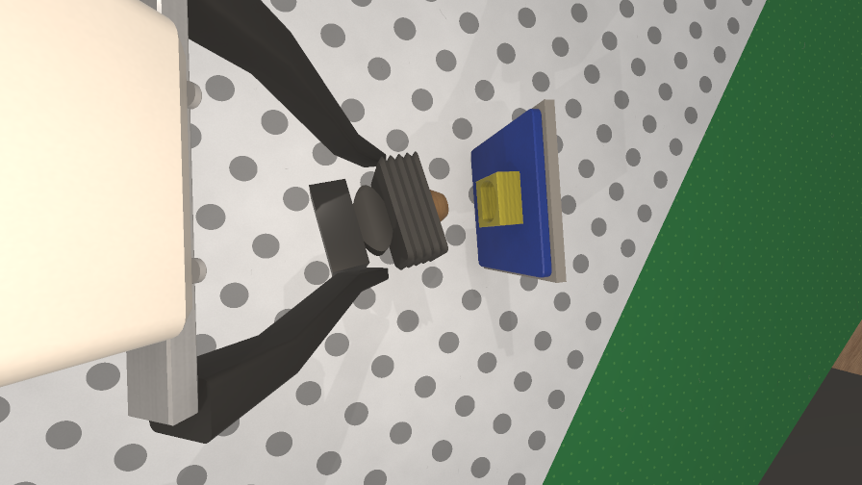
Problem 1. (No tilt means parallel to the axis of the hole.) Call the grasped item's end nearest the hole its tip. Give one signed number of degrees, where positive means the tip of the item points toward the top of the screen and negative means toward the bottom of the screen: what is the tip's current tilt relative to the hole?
8.7
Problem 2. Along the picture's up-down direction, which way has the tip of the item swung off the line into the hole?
Upward
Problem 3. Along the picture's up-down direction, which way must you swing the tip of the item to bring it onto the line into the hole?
Downward
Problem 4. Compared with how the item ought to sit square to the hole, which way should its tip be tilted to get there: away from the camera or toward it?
Toward it
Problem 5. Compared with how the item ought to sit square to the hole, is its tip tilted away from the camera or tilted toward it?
Away from the camera
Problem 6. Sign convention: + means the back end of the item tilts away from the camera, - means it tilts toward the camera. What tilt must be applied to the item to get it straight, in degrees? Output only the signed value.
+7.1
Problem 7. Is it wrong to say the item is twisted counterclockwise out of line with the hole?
No
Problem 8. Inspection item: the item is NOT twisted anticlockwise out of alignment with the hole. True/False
False
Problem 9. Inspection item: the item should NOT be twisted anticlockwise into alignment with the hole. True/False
True
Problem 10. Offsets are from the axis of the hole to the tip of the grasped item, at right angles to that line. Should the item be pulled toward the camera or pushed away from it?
pulled
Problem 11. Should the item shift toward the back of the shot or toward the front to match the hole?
Toward the front
